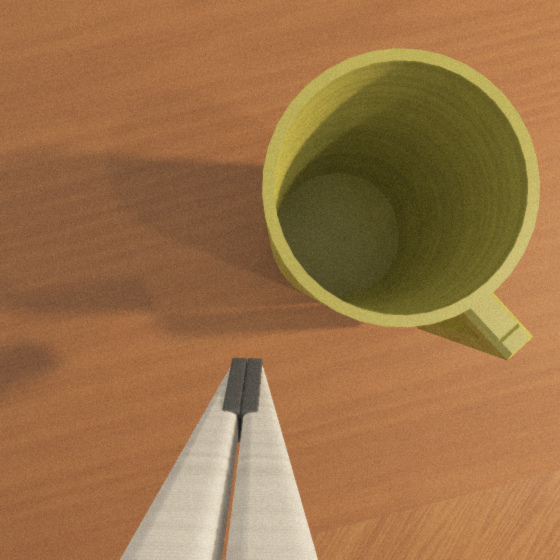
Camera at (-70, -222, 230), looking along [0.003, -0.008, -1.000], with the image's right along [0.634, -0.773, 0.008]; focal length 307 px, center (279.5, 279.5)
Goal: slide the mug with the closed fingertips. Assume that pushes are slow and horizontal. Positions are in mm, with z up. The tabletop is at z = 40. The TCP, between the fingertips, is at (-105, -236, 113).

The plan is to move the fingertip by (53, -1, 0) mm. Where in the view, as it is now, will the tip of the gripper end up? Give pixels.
(337, 268)

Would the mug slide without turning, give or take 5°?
Yes
